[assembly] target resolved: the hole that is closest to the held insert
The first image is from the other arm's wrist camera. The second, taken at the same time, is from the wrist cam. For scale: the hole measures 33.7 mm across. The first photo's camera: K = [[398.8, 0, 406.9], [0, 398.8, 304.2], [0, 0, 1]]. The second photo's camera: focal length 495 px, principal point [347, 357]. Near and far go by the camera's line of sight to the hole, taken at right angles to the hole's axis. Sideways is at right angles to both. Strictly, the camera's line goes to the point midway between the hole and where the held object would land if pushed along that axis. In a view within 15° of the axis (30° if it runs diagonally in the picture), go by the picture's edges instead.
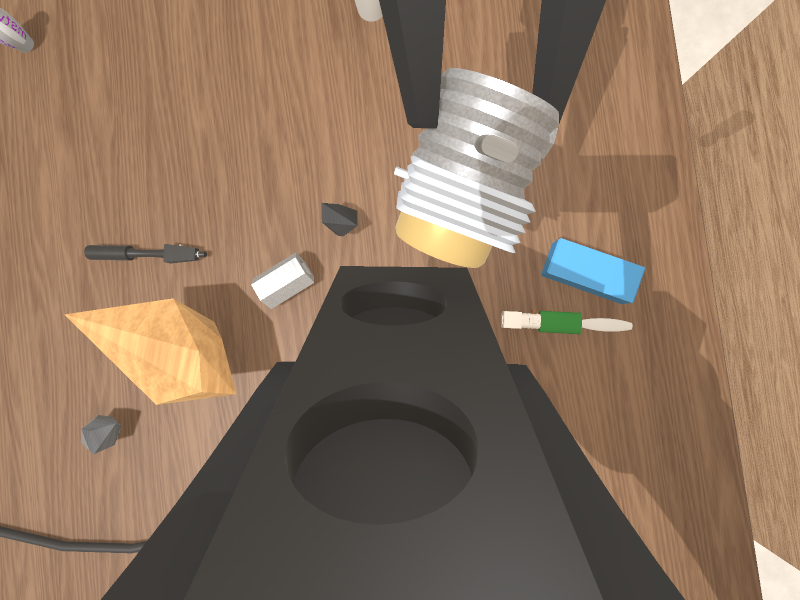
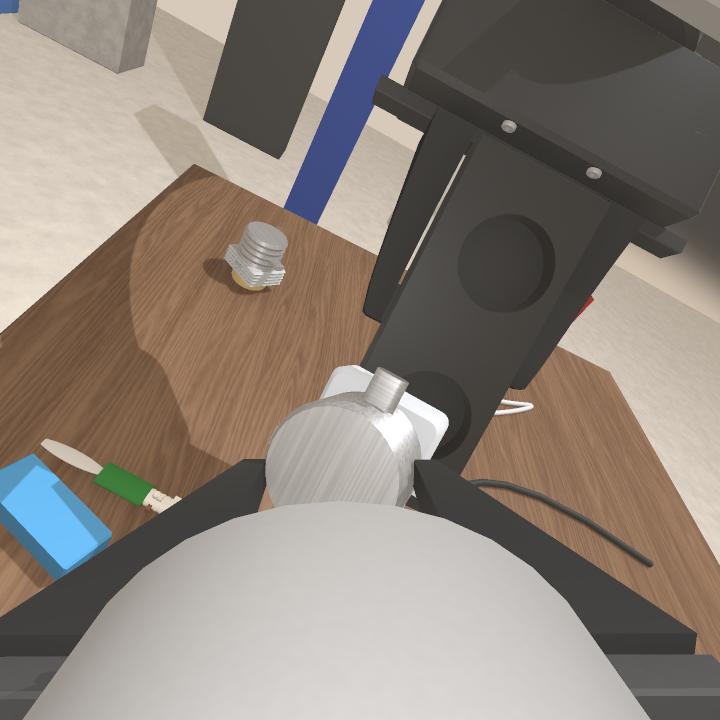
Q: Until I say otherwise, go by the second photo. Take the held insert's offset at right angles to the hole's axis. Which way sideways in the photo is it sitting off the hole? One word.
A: left
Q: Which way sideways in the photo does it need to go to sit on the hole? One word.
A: right
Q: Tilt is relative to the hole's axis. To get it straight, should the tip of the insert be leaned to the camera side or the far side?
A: Lean it 14° to the camera side.
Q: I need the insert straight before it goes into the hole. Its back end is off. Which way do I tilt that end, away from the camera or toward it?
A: Away from the camera.
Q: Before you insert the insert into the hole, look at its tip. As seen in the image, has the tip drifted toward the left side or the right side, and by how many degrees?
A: The right side, 14 degrees
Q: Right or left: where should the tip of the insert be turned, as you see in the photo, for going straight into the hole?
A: left
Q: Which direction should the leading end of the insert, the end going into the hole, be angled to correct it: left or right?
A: left
